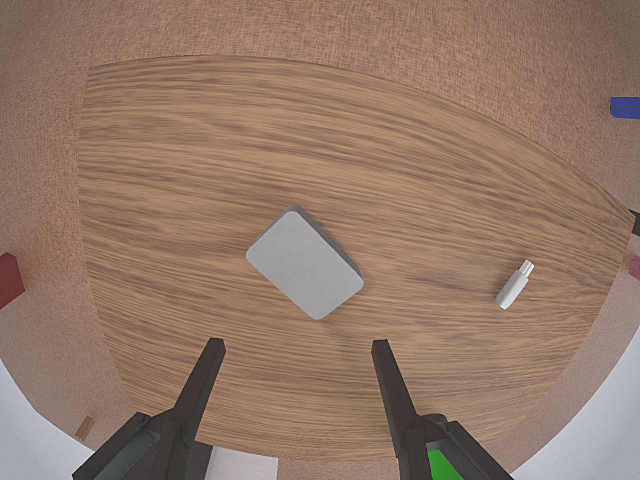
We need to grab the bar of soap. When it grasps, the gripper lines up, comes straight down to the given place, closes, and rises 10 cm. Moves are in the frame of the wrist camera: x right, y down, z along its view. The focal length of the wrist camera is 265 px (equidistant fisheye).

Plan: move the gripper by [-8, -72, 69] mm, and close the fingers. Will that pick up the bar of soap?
No

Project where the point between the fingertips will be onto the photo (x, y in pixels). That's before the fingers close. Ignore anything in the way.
[293, 217]

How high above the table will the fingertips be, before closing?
9 mm

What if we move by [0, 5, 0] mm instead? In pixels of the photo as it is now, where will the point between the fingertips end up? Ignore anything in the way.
[297, 357]

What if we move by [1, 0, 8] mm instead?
[299, 343]

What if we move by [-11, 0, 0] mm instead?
[275, 348]

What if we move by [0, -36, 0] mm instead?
[295, 280]
